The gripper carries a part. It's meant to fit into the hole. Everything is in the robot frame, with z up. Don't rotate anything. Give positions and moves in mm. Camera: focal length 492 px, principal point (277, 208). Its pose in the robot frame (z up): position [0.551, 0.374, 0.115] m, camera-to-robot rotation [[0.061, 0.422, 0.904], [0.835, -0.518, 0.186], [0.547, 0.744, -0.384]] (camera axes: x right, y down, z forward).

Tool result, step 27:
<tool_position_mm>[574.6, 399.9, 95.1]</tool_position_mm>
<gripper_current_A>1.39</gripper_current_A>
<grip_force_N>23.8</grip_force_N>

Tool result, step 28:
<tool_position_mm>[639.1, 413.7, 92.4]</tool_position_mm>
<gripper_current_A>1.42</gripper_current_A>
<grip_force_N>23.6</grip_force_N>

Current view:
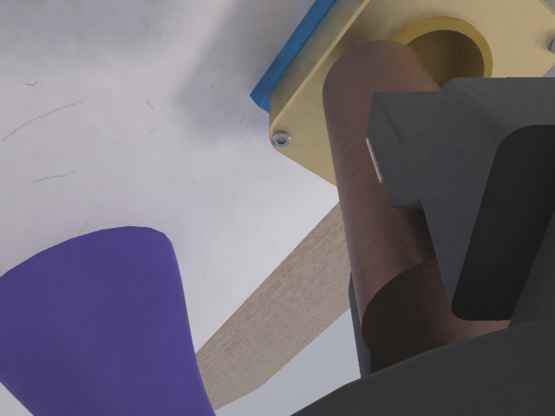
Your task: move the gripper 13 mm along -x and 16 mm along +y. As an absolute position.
[626.1, 429.7, 92.4]

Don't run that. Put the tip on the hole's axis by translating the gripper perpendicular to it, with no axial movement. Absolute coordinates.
[643.5, 431.0, 105.5]
